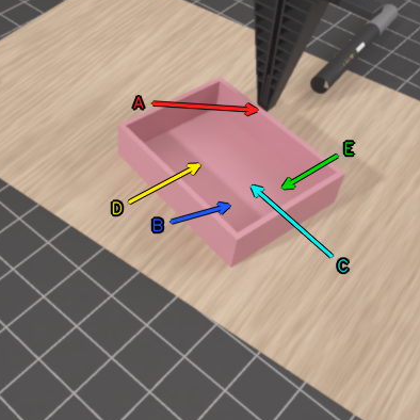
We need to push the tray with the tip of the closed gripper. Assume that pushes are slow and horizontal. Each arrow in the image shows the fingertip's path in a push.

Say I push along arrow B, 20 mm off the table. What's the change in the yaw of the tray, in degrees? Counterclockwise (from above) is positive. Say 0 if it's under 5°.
16
